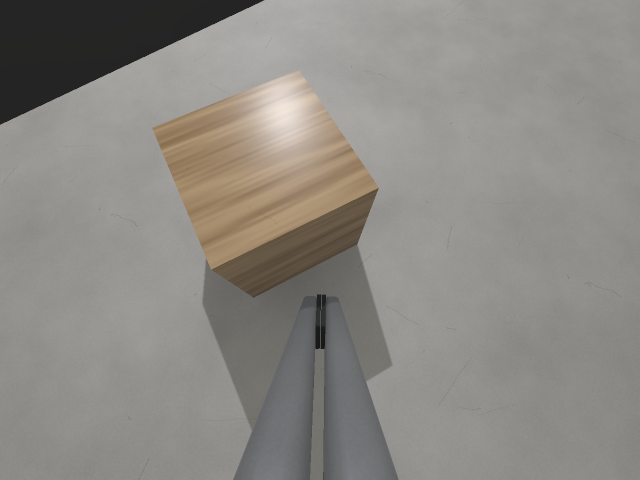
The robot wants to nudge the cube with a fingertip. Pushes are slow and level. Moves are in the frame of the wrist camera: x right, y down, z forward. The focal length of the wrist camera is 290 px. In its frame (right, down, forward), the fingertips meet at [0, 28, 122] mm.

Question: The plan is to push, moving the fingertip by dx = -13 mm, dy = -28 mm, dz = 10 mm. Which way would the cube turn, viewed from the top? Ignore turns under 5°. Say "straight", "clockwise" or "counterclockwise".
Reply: straight
